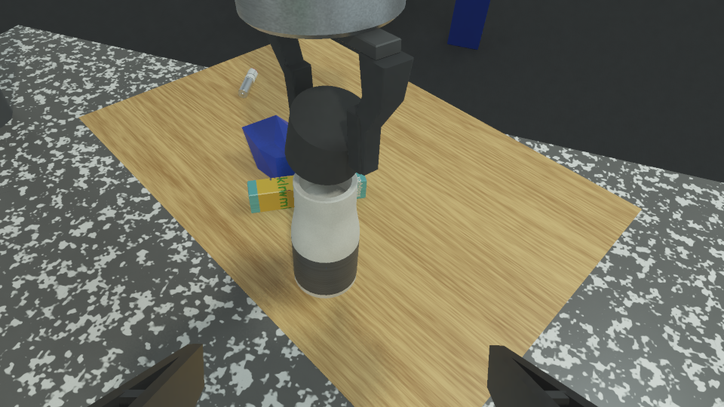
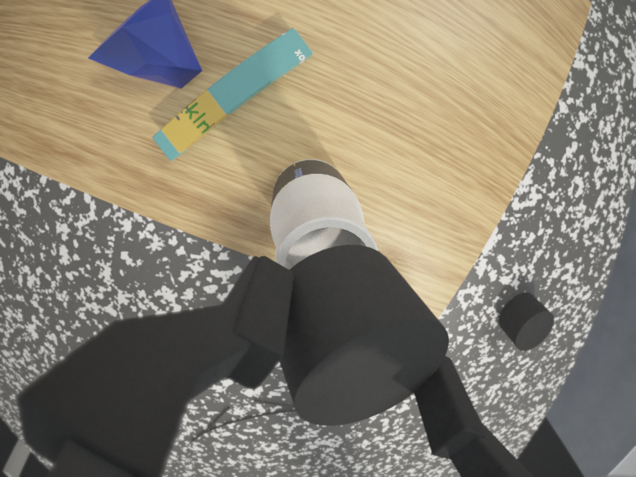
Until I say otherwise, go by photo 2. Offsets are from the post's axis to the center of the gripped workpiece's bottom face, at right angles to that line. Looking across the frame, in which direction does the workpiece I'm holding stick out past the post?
To the left.
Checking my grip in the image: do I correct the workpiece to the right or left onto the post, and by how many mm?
Right, 1.0 mm
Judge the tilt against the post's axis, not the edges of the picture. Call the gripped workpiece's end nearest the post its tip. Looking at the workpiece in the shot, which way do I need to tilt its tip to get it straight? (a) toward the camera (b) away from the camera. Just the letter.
b
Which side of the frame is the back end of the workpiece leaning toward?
Right
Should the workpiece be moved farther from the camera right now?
No
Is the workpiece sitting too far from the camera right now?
Yes
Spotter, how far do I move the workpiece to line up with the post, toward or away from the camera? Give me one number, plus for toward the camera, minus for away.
+1.0 mm
